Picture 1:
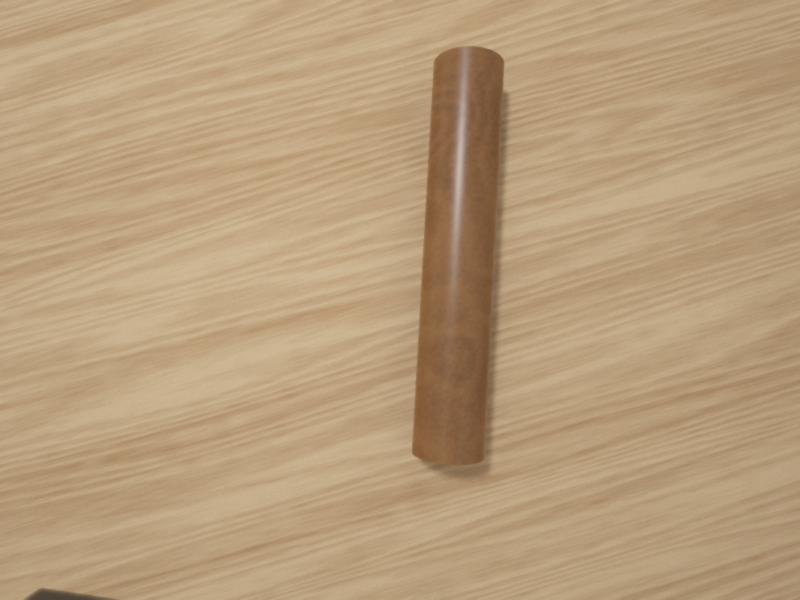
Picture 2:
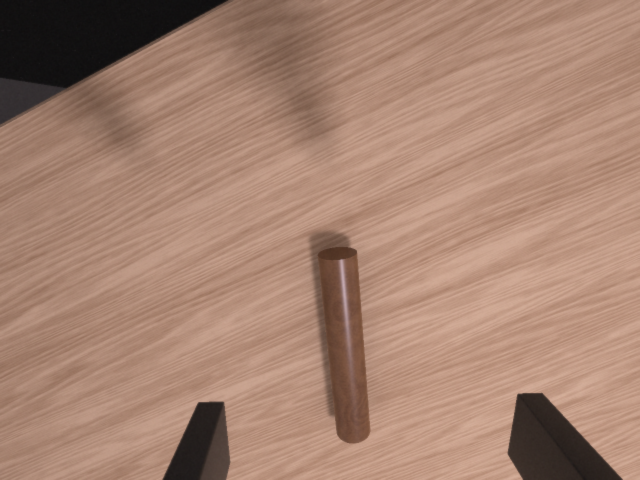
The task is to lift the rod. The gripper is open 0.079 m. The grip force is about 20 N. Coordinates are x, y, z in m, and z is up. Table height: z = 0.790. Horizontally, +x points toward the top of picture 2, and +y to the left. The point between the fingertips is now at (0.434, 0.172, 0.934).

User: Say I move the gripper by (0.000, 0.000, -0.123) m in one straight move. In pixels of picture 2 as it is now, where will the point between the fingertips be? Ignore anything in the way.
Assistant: (338, 269)

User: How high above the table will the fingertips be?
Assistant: 0.022 m

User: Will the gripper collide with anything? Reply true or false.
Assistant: false
